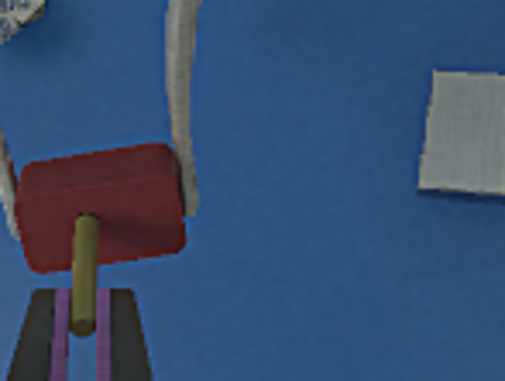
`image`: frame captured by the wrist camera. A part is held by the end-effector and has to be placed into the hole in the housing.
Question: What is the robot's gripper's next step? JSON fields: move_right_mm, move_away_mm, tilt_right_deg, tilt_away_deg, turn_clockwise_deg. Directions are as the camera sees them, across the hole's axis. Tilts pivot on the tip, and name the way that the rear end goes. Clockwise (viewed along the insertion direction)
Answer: {"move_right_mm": 0.0, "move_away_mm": 0.0, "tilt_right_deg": 0, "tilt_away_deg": 0, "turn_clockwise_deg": 0}
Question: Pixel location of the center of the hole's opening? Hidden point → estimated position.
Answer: (87, 222)
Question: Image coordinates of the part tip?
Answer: (87, 223)
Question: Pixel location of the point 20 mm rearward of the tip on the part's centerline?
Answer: (84, 277)
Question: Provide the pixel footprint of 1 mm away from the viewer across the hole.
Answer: 4.5
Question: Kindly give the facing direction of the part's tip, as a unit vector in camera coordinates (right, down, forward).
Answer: [0.00, -0.49, 0.87]
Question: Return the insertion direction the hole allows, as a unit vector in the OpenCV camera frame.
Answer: [0.00, -0.49, 0.87]
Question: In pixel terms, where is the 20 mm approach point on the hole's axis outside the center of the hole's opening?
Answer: (84, 276)
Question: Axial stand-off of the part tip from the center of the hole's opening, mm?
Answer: 0.2 mm
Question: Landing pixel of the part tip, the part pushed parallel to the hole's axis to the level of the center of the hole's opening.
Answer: (87, 223)
